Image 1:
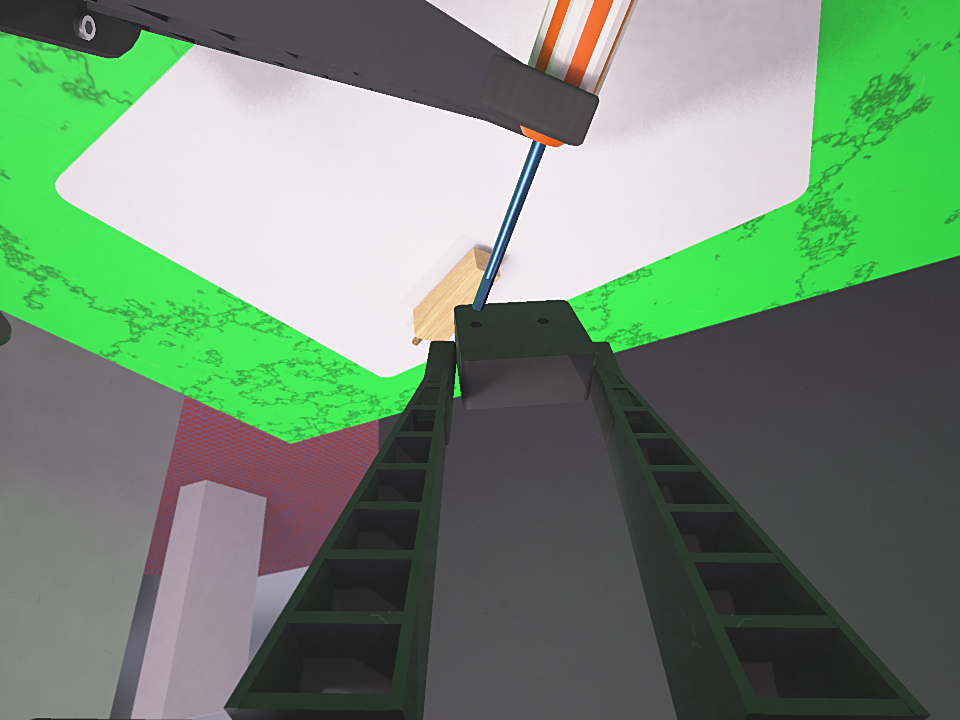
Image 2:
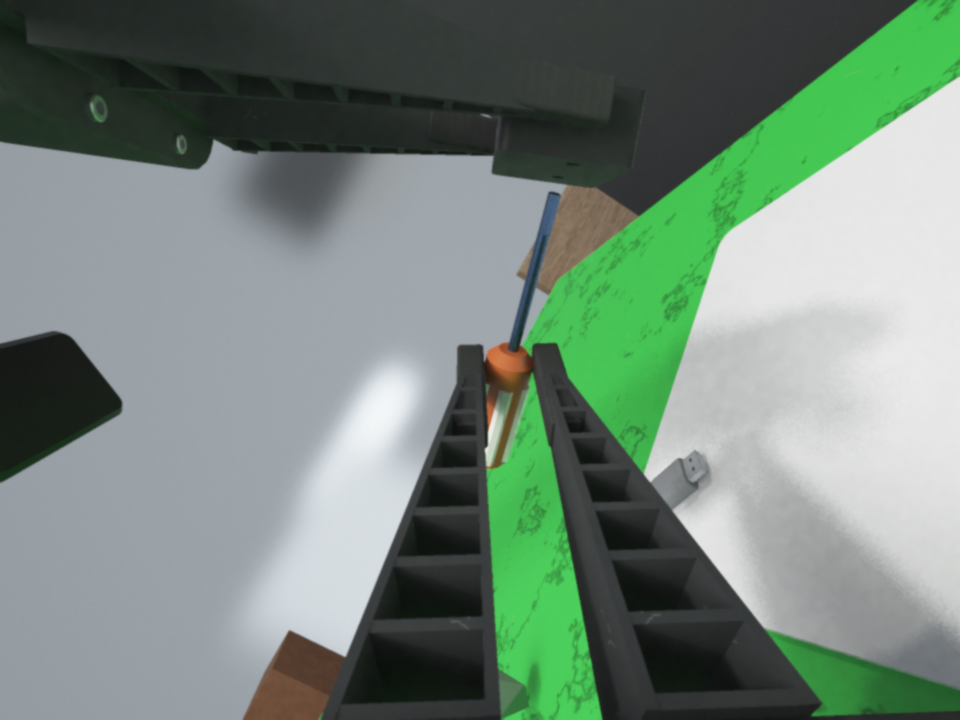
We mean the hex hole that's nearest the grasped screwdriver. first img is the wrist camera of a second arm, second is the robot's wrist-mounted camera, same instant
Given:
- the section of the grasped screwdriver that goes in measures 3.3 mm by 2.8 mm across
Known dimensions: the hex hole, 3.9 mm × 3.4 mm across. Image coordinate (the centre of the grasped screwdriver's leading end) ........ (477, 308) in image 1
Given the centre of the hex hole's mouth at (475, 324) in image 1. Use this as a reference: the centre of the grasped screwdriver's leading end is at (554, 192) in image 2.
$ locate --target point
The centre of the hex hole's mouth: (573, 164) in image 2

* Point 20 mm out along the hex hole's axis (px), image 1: (475, 258)
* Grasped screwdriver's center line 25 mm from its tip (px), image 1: (509, 222)
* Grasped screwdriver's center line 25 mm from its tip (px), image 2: (529, 288)
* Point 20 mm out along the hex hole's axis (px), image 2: (559, 250)
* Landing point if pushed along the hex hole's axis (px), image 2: (559, 162)
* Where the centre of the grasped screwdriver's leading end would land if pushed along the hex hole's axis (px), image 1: (477, 330)
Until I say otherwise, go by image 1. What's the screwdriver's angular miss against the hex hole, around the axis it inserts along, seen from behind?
9 degrees clockwise
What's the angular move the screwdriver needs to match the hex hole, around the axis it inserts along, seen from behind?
9 degrees counterclockwise
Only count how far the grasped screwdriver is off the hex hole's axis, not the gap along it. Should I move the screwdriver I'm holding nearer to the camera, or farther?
I should move it farther.
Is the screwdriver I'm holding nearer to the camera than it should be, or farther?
It's nearer than it should be.
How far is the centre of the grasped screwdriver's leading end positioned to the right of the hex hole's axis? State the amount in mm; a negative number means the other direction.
0
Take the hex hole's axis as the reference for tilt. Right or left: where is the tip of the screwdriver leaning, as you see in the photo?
left
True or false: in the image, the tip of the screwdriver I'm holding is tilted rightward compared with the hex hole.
False
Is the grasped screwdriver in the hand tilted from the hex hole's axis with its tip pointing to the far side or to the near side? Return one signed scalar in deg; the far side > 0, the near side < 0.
2
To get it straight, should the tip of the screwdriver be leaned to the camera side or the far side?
Lean it 2° to the camera side.
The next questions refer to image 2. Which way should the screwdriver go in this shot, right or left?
It should go right.
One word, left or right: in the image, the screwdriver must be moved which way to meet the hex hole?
right
